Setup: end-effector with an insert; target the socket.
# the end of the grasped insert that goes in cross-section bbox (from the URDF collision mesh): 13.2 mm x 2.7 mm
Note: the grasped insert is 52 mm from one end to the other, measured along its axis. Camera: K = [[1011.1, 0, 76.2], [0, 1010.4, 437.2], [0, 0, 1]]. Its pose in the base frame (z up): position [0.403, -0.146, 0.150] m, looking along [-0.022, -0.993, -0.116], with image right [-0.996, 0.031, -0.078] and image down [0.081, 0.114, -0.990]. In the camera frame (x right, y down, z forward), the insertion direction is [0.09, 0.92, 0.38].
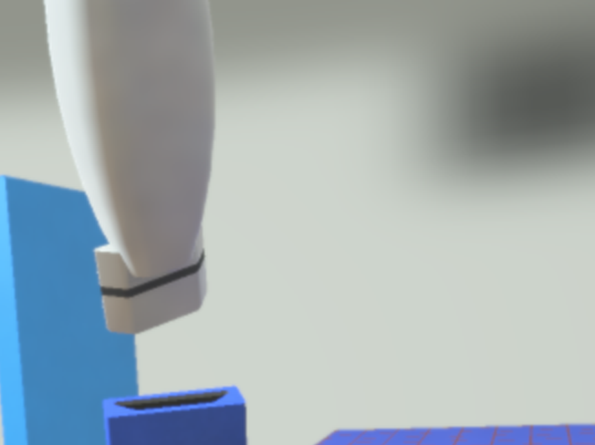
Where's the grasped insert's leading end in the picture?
[162, 317]
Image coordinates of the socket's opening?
[172, 401]
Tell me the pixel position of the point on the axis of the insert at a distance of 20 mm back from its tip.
[144, 157]
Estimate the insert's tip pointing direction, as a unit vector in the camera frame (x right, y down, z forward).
[0.15, 0.76, 0.64]
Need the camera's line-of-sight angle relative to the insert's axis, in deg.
56°
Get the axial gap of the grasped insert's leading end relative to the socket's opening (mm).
11.2 mm
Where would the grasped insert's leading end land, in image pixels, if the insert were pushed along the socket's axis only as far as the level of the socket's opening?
[168, 406]
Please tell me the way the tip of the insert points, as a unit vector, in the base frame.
[-0.11, -0.54, -0.84]
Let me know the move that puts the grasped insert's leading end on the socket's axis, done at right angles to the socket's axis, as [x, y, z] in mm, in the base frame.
[-0.8, -1.4, 0.4]
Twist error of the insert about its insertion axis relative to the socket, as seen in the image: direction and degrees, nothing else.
counterclockwise 19°
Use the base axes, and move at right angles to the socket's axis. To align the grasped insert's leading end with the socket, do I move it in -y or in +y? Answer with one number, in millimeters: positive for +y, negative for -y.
-1.4
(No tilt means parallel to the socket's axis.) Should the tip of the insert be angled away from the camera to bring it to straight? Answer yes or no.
no
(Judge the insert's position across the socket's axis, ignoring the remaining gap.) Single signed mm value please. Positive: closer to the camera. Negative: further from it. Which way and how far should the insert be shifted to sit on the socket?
-1.6
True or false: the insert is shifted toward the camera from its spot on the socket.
True
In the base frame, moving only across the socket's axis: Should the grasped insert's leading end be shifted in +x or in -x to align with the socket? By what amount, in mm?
-x, 0.8 mm
